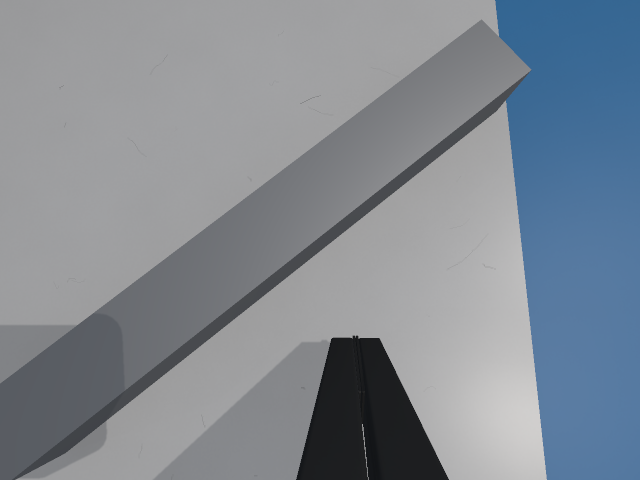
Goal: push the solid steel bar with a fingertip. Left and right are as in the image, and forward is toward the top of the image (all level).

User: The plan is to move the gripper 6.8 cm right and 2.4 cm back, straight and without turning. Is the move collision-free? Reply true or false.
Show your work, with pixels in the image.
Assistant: Path of the gripper's tip: [354, 350] to [587, 435]
Height above the table: 1.0 cm to 1.0 cm
Nothing is in the way.
Answer: true
